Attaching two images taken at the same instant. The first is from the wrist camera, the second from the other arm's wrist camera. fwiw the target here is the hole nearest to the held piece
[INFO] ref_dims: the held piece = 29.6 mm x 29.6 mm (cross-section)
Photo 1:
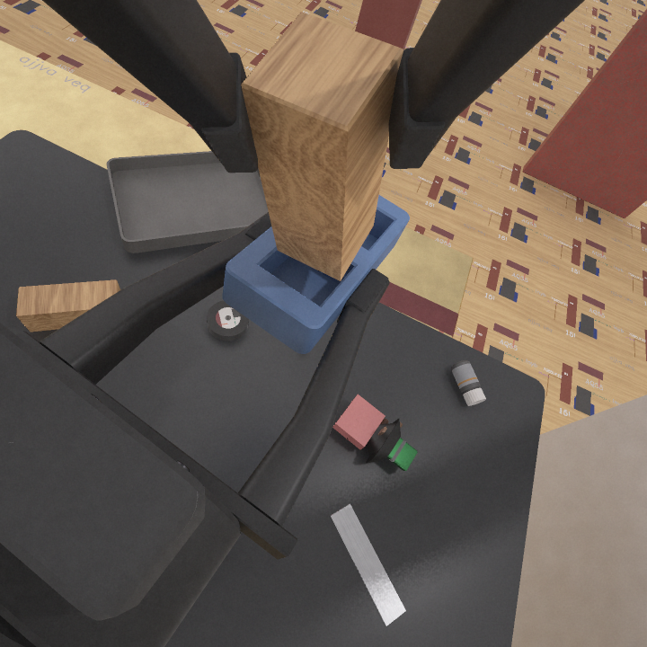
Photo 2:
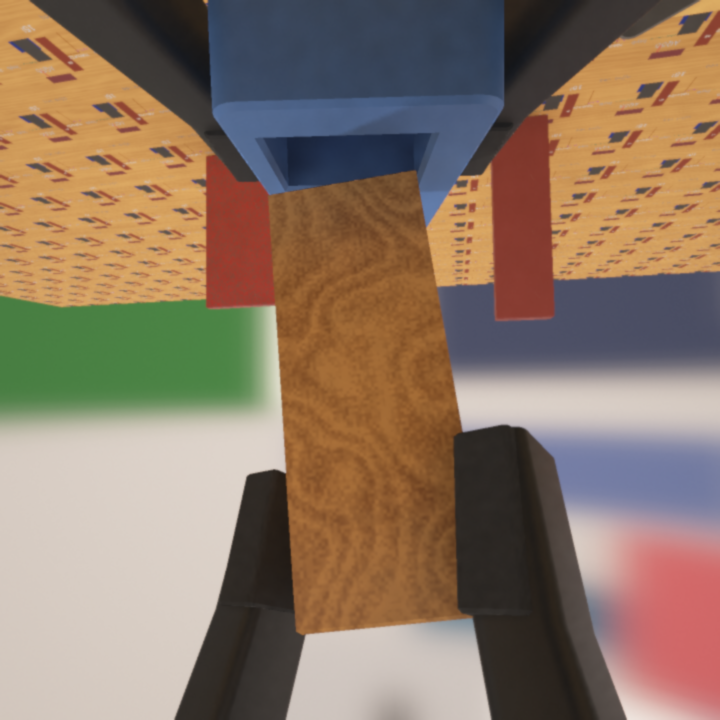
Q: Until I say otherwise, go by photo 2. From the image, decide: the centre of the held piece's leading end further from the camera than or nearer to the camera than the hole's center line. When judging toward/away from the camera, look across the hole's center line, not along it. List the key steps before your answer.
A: Photo 2: tip at (350, 222), hole at (349, 167)
Photo 1: tip at (325, 238), hole at (309, 264)
Let g be the gap along the axis, d the offset away from photo 2's camera, and s the offset to the right in photo 2
s ≈ -0.1 mm
In photo 2 it looks 11.7 mm out along the axis: 0.95 g + 0.32 d = 11.7
In photo 1 it looks 12.4 mm out along the axis: 0.7 g + 0.67 d + 0.24 s = 12.4
Solving: g = 9.4 mm, d = 8.8 mm
So: Further
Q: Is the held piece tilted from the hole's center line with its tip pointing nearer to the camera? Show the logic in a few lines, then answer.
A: If it were straight, the held piece would be seen about 78° from end-on
It's seen about 56° from end-on
Its rear end leans 78 - 56 = 22° nearer to the camera, so its tip points further from the camera
So: No
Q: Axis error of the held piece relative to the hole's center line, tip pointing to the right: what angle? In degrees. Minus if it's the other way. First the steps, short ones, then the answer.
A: Tip at (350, 222)
50 mm back along its center line: (377, 442)
If it were straight, that would be at (356, 438)
The difference has a component of 19.6 px to the right
At about 4.63 px/mm, that's 19.6 / 4.63 = 4.2 mm
Its rear end leans asin(4.2 / 50) = 5° that way, so its tip points to the left
So: -5
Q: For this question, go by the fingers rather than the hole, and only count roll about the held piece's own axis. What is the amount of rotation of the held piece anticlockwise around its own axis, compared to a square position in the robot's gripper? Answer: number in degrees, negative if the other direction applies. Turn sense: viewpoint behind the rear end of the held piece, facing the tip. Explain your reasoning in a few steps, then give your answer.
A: Across its tip, its midline runs from (290, 232) to (412, 212)
Square in the fingers, that would run from (305, 246) to (403, 194)
So it's rolled about 30° clockwise
So: -30
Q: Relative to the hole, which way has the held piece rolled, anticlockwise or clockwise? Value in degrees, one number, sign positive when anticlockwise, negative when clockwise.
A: +5
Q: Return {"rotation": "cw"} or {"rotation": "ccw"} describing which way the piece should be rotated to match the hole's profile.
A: {"rotation": "cw"}
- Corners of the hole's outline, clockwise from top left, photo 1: (259, 263), (299, 228), (355, 264), (320, 304)
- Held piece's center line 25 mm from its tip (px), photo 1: (325, 202)
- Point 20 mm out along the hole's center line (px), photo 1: (321, 229)
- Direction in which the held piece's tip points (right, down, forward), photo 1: [0.01, 0.34, 0.94]
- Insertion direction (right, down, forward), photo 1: [-0.26, 0.56, 0.79]
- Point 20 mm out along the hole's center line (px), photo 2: (352, 264)
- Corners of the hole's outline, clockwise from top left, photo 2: (261, 140), (433, 135), (414, 186), (288, 190)
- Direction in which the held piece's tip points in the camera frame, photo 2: [-0.11, -0.95, 0.30]
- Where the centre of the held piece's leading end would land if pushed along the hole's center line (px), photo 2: (349, 180)
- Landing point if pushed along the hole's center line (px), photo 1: (320, 254)
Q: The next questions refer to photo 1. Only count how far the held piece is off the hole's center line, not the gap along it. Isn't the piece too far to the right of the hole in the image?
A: Yes
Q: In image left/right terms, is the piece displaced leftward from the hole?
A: No
